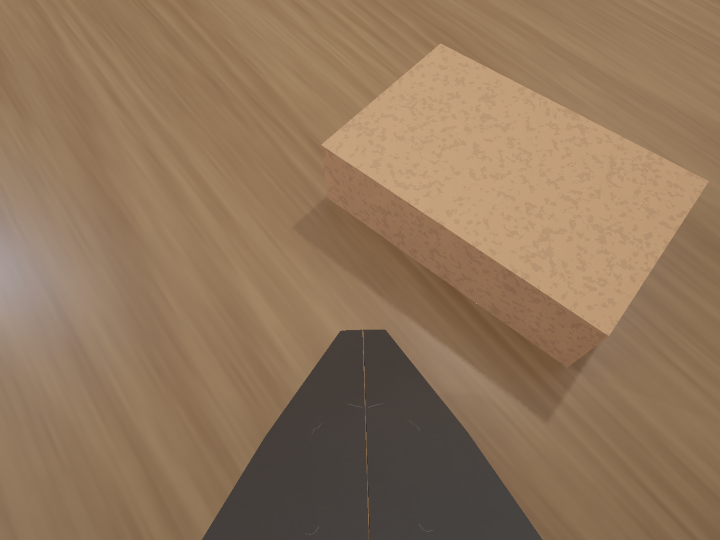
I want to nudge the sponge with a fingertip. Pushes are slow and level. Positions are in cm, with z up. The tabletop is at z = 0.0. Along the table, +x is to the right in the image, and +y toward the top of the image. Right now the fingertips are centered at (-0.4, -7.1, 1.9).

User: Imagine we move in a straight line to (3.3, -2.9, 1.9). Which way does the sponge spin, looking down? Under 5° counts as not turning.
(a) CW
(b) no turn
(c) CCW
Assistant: b

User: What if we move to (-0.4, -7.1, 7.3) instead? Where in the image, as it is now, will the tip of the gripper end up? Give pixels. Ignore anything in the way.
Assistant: (361, 240)
